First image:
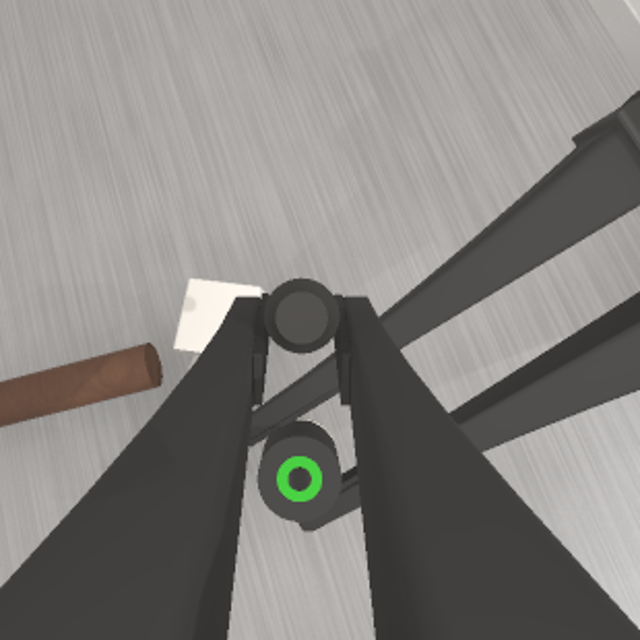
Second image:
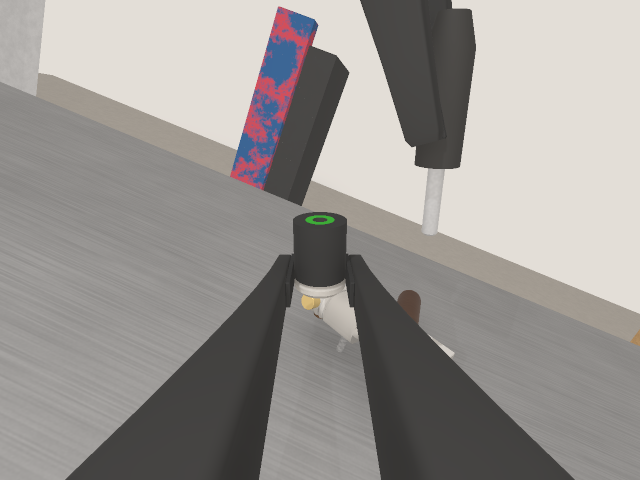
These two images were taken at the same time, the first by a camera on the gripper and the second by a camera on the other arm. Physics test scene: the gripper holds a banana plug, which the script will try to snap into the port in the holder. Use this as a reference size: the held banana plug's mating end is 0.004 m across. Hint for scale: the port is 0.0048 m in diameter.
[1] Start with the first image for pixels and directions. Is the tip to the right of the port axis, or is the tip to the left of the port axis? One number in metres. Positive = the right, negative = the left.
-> 0.0004

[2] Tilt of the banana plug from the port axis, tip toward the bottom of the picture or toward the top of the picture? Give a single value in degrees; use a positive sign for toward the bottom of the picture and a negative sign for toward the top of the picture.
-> 0

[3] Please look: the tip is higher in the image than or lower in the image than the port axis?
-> higher

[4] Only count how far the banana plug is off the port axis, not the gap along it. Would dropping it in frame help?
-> Yes
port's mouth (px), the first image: (299, 479)
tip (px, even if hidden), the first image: (301, 307)
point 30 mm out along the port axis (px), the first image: (299, 525)
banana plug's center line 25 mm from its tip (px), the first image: (301, 311)
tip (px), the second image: (429, 234)
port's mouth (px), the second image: (319, 219)
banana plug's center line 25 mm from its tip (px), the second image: (440, 135)
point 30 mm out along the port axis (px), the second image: (319, 118)
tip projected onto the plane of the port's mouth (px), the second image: (428, 241)
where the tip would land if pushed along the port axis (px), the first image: (301, 307)
